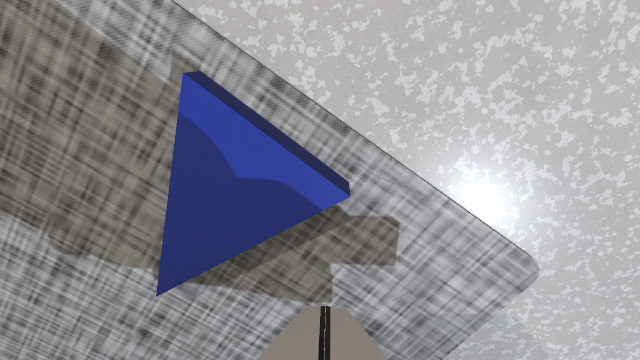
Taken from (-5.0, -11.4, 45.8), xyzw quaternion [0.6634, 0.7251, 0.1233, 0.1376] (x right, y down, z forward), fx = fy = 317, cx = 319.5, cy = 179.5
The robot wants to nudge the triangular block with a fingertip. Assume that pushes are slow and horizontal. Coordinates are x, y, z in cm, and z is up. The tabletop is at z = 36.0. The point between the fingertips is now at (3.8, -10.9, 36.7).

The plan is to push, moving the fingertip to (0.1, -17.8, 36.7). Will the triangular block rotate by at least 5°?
Yes

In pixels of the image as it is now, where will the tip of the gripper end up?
(122, 206)

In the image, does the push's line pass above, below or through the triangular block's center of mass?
Below it
